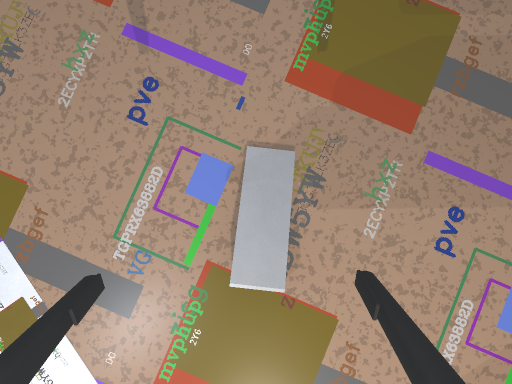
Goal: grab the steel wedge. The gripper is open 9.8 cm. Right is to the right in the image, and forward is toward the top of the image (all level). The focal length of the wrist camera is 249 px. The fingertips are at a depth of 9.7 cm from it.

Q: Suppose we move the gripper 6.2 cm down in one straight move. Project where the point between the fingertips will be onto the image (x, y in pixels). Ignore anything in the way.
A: (239, 248)

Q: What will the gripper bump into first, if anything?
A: Nothing

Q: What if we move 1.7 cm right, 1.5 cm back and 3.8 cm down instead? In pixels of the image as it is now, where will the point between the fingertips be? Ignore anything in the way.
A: (269, 285)
